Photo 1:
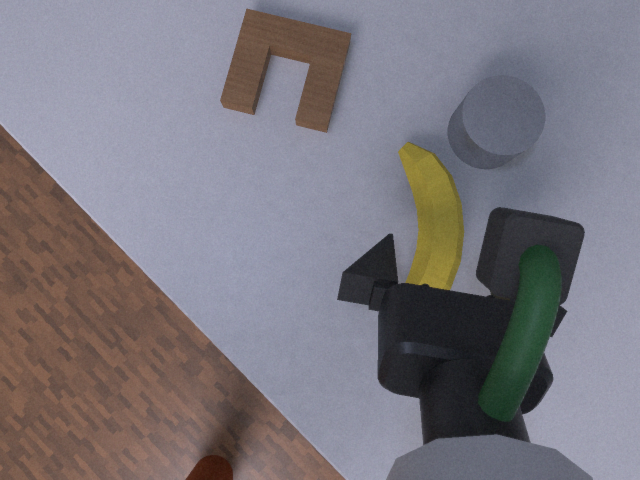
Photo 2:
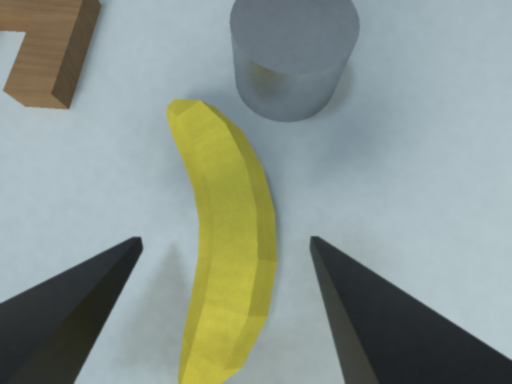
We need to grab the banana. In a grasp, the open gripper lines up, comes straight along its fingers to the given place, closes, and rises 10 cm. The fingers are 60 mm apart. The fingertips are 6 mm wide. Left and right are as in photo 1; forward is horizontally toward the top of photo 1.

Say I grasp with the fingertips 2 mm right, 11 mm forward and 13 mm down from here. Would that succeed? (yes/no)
yes
